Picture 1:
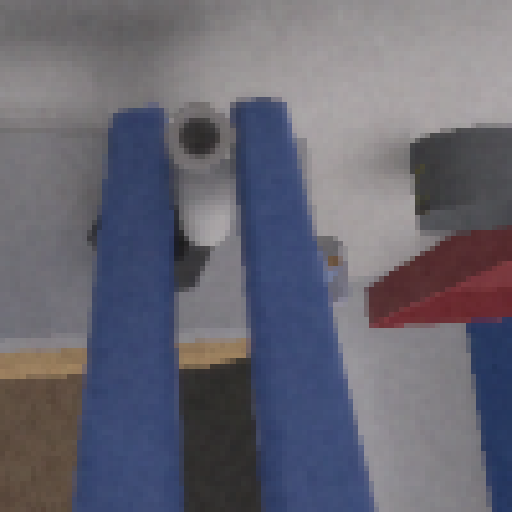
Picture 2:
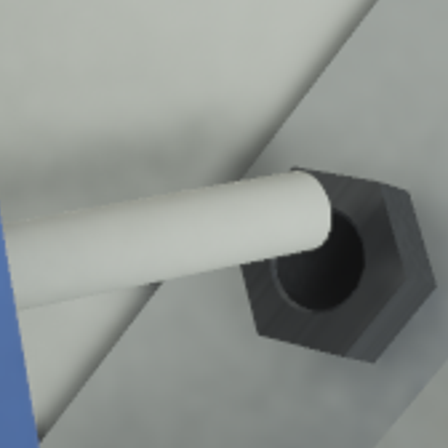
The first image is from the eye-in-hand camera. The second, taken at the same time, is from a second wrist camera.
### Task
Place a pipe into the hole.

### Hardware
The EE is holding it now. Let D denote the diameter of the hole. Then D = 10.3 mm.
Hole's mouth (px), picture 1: (160, 230)
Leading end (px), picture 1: (206, 220)
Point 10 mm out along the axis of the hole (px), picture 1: (182, 219)
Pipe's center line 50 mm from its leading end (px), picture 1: (201, 157)
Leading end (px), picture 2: (302, 210)
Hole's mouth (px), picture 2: (317, 259)
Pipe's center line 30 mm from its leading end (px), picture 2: (62, 257)
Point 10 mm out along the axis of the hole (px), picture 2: (262, 245)
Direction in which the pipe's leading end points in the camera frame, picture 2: [0.85, -0.08, 0.52]
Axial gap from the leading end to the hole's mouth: 8 mm
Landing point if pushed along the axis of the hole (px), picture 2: (343, 222)
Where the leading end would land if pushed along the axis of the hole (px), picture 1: (189, 228)
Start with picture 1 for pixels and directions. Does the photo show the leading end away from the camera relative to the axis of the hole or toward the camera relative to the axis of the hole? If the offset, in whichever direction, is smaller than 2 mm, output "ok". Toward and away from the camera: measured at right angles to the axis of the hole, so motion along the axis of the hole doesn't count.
Away
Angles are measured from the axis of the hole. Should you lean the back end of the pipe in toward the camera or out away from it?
away
